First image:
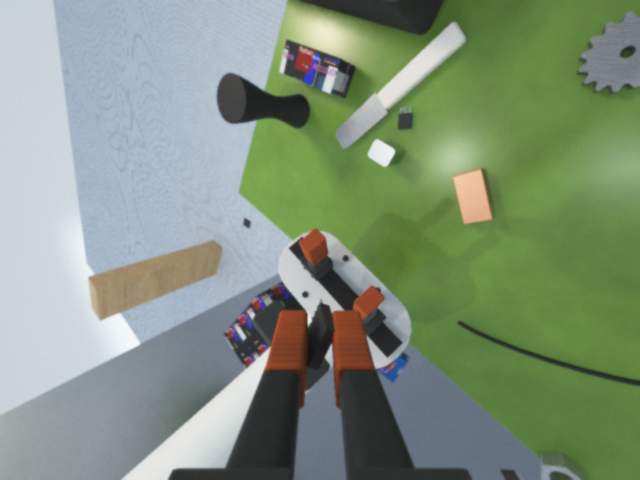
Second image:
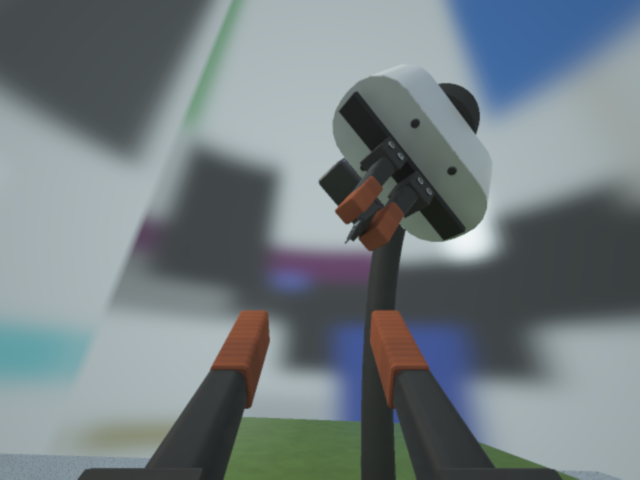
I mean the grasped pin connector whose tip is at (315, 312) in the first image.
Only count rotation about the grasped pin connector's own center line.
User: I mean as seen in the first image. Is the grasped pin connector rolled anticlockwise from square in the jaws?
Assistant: No
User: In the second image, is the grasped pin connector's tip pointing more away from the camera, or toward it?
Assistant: Toward
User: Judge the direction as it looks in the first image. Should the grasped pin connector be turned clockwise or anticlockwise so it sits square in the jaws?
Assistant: Anticlockwise
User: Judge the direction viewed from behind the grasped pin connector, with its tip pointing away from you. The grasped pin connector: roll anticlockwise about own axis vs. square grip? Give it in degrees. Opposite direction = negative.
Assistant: -23
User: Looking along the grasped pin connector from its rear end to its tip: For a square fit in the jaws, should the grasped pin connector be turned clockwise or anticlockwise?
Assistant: Anticlockwise
